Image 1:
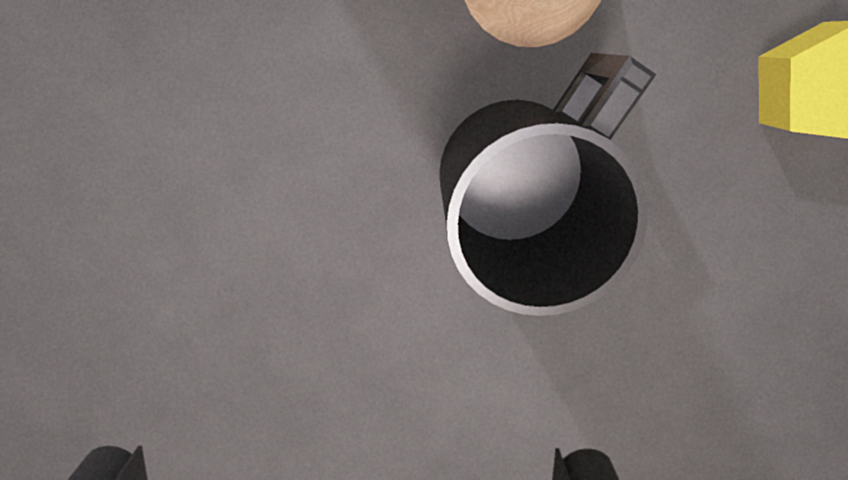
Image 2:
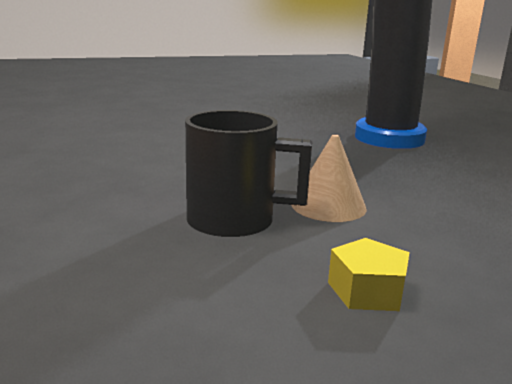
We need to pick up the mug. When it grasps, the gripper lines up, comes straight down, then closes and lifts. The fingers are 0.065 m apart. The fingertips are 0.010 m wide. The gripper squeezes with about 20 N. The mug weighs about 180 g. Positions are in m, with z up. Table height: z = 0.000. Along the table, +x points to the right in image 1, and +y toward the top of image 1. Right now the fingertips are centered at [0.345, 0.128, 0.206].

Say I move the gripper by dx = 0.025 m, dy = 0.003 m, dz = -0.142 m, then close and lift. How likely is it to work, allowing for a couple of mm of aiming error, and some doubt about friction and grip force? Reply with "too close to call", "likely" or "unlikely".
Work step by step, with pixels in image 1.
Open fingertips: [371, 209] and [539, 211]
Their height above the table: 0.064 m
Way in: clear.
The fingers overlap it by 0.019 m from their tips.
Width at the pads: 0.003 m
Once gripped, the pads press on it about 5° from head-on.
Weight: about 180 g
Center of mass: [533, 180], 0.038 m horizontally from the middle of where it's gripped
The pads can hold that.
Answer: likely

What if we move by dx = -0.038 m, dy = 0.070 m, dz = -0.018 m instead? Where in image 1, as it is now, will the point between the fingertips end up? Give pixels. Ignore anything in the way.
[94, 7]
